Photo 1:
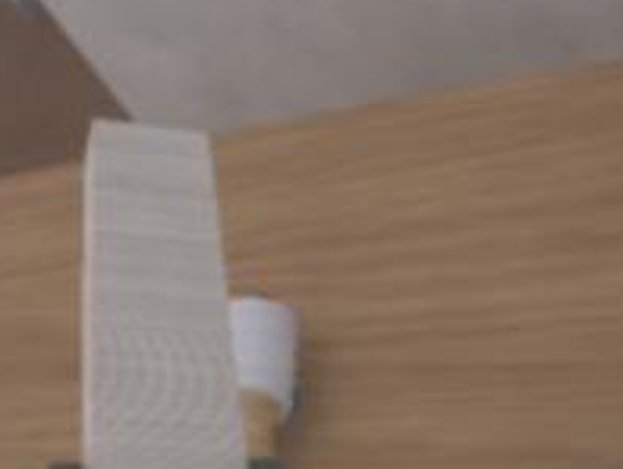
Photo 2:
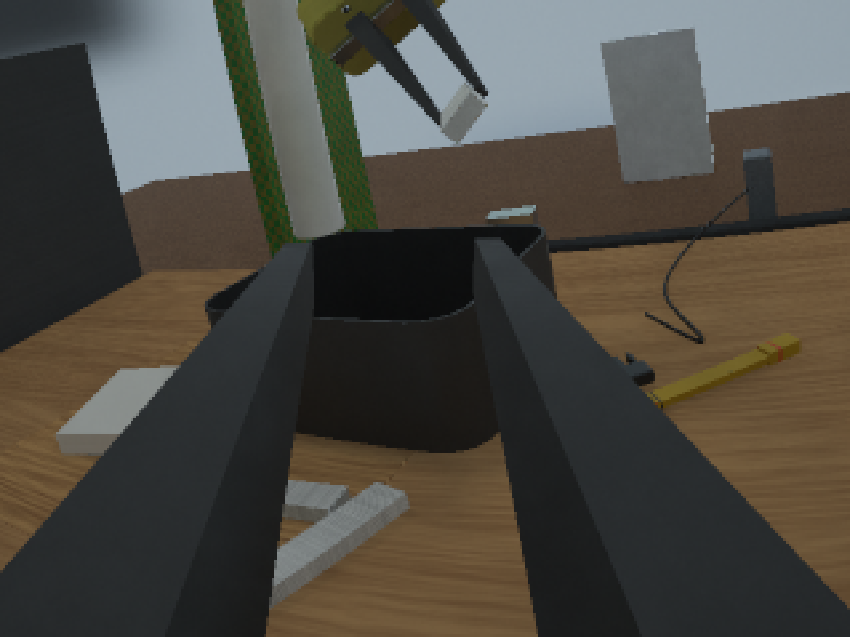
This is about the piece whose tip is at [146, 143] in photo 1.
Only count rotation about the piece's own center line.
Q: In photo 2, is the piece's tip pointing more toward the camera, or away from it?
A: toward
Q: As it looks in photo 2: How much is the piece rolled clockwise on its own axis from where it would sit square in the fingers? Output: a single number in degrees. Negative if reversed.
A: -12
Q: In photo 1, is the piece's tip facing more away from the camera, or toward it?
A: away
